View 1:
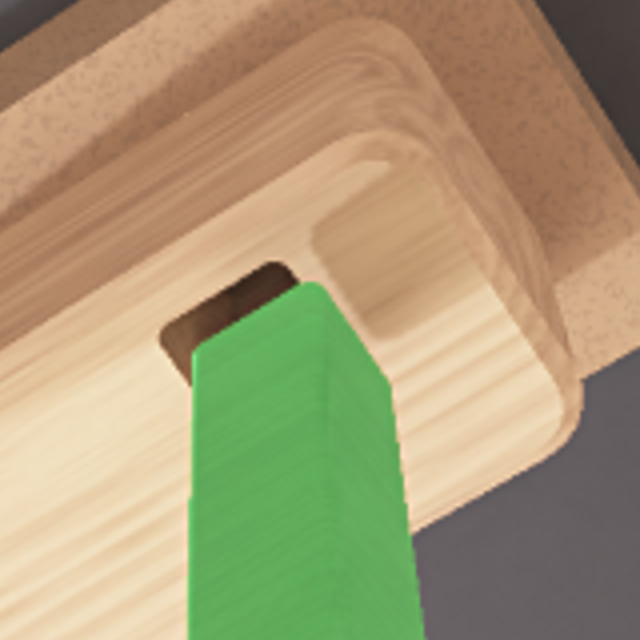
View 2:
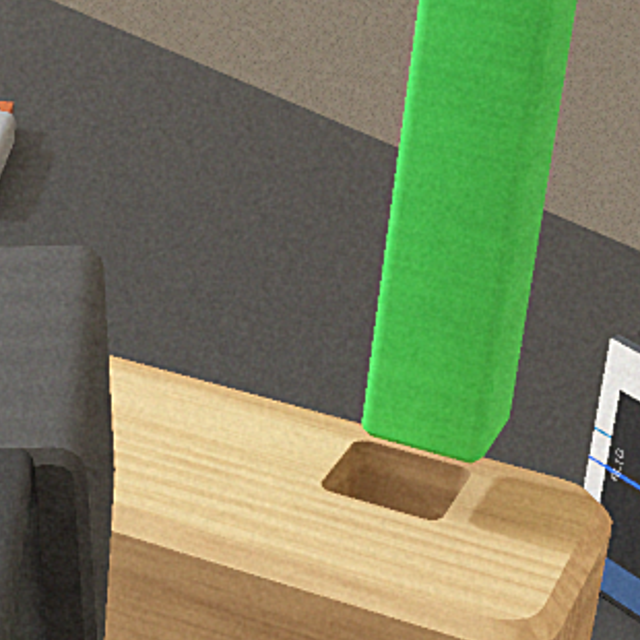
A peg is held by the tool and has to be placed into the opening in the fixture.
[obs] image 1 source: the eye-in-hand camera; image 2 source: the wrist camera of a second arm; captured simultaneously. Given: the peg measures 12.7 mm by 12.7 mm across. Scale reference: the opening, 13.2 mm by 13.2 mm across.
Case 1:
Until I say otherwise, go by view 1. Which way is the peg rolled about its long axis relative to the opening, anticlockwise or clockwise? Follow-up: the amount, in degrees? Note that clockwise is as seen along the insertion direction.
0°
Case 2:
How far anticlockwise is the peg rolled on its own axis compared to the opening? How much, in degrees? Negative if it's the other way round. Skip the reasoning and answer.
0
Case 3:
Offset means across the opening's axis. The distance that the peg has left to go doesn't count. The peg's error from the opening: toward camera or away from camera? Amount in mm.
Toward camera, 1.6 mm.
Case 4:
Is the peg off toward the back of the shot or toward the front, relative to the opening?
Toward the front
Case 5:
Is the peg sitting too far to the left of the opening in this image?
No
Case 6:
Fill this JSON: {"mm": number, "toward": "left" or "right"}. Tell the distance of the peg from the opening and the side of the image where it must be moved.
{"mm": 2.9, "toward": "left"}
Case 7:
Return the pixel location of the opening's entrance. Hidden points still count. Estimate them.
[257, 353]
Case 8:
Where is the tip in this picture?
[291, 369]
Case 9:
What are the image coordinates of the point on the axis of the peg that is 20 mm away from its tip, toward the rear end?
[298, 479]
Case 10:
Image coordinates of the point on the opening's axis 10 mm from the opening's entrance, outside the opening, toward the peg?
[258, 403]
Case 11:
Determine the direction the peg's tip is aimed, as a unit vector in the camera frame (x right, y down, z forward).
[0.04, -0.45, 0.89]
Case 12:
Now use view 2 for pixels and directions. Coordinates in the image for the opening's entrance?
[396, 478]
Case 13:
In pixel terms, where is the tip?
[435, 428]
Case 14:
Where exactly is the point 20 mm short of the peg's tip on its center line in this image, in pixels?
[461, 250]
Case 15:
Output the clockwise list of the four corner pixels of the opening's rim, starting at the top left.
[356, 437], [474, 469], [439, 523], [316, 487]
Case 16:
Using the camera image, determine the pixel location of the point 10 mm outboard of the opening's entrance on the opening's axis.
[408, 393]
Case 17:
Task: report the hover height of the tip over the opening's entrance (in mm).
7.0
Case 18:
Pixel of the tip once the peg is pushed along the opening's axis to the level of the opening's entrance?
[426, 487]
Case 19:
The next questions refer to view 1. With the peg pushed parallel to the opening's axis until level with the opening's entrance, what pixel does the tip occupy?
[290, 334]
